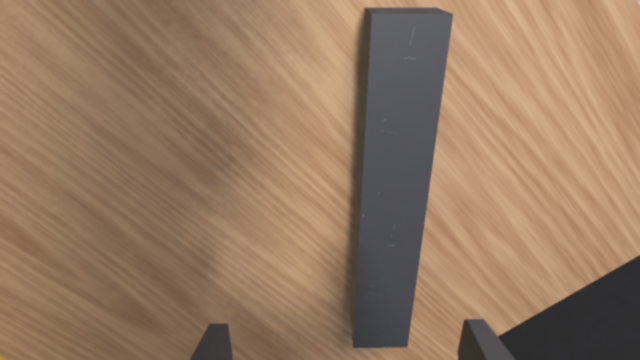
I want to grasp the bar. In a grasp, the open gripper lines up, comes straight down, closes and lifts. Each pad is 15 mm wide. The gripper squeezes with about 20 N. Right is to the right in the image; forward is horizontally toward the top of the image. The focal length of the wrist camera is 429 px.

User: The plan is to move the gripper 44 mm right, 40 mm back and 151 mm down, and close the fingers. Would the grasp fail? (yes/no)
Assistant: no
